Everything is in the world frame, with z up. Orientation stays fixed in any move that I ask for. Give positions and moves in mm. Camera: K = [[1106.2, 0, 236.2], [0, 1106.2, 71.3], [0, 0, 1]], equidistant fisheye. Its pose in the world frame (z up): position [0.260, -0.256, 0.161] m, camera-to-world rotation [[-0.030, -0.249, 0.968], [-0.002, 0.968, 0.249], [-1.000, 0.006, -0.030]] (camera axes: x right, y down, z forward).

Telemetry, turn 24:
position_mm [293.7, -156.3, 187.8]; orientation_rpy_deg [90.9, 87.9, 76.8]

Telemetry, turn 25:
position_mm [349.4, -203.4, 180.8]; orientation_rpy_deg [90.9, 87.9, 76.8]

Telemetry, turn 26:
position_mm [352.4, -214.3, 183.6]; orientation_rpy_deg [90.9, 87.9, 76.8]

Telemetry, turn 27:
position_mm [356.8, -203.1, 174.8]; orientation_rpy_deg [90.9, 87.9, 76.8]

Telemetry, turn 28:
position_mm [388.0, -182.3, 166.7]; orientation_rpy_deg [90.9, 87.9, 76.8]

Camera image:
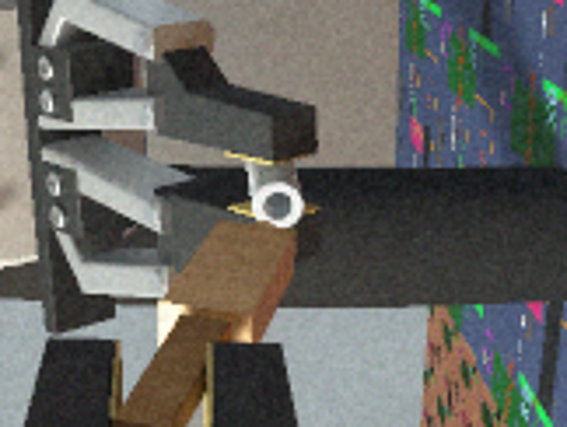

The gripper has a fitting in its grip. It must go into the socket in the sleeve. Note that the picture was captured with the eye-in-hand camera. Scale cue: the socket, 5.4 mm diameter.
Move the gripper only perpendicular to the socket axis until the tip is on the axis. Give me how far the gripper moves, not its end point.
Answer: [0.0, -1.1, -3.2]
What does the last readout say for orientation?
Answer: [90.9, 87.9, 76.8]
